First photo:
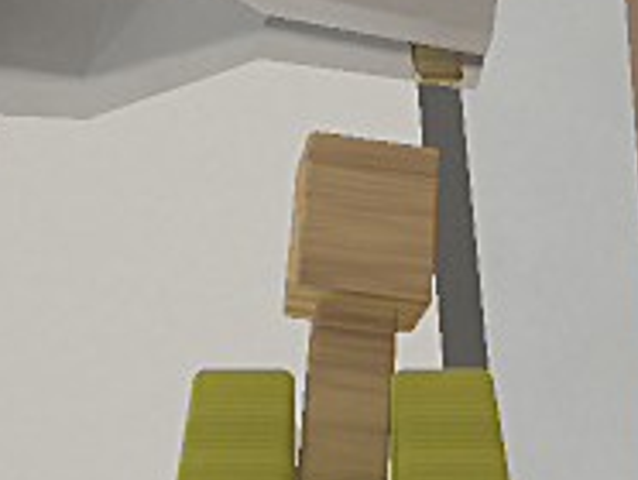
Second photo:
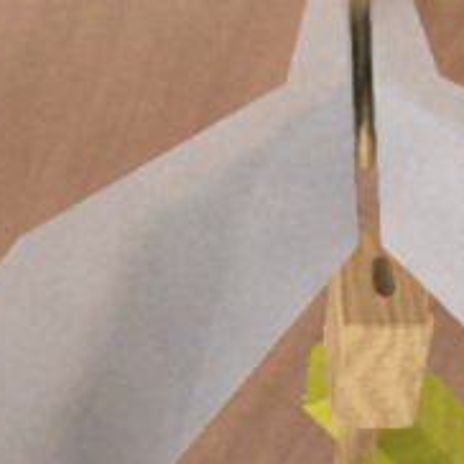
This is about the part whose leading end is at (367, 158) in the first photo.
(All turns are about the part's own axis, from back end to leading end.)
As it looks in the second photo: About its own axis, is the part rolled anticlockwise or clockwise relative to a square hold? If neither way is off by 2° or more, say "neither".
anticlockwise

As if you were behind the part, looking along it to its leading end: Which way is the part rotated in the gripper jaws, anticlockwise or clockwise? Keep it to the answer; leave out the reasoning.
clockwise

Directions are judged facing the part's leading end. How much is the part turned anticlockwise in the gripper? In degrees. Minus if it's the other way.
10
